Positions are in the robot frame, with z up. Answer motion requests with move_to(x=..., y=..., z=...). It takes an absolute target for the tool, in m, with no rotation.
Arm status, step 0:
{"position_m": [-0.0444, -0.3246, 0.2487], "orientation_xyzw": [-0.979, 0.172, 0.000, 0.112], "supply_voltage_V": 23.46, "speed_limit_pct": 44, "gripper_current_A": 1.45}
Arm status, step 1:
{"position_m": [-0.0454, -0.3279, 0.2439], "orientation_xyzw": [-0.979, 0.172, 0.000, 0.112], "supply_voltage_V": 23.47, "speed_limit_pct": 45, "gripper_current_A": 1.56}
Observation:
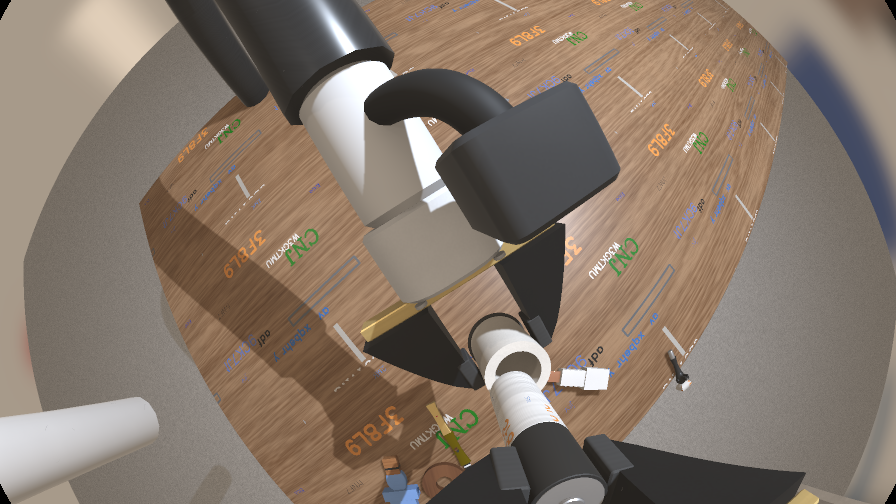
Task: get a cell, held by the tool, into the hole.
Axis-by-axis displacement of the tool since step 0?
[-0.0010, -0.0033, -0.0048]

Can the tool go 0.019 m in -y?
move_to(x=-0.0454, y=-0.3469, z=0.2439)

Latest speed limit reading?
45%
